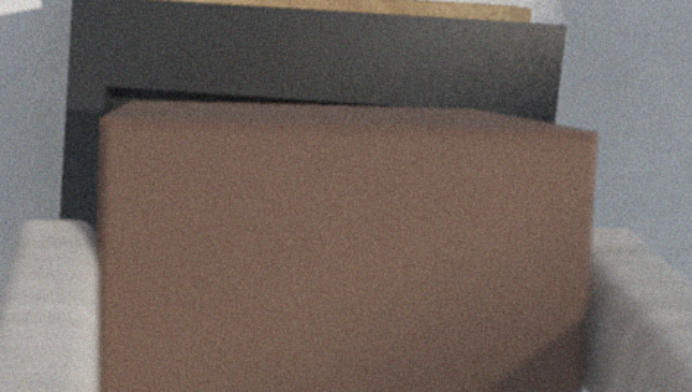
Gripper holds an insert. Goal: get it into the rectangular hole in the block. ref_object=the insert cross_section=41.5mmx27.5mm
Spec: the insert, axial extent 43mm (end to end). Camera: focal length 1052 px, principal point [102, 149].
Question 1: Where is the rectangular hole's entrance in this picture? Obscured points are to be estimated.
[244, 194]
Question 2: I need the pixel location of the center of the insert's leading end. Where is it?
[294, 214]
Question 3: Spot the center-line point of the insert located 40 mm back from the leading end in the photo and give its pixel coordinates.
[334, 280]
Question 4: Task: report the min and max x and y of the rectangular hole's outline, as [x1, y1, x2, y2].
[93, 86, 402, 301]
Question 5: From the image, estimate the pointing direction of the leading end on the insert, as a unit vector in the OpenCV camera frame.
[0.09, -0.08, 0.99]
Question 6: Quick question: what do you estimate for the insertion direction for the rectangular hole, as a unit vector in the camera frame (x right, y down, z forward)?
[0.07, -0.13, 0.99]
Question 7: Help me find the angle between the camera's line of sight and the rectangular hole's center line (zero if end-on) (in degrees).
10.3 deg
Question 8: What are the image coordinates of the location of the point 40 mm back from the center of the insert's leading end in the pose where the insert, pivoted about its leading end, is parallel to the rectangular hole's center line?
[342, 299]
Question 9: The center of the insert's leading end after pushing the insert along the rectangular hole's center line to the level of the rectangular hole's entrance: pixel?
[278, 185]
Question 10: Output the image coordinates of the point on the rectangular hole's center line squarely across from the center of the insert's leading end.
[255, 223]
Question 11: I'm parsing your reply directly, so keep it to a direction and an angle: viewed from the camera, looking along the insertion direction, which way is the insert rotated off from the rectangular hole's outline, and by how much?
counterclockwise 2.6°
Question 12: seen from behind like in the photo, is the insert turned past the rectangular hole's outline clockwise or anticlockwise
anticlockwise
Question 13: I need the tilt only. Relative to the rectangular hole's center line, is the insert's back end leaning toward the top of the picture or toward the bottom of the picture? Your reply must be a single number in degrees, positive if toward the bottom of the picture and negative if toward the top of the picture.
-2.5
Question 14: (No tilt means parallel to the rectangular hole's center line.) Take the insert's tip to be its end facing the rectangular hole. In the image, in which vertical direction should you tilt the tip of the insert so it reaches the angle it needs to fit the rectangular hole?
Up
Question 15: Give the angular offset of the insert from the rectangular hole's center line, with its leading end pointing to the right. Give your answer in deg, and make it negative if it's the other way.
1.1
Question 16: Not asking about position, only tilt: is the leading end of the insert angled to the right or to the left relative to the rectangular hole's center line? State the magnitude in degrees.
Right, 1.1 deg
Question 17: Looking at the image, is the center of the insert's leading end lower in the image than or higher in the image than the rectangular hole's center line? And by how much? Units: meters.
Higher, 0.0013 m
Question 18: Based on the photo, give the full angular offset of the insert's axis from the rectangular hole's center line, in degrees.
2.8 deg
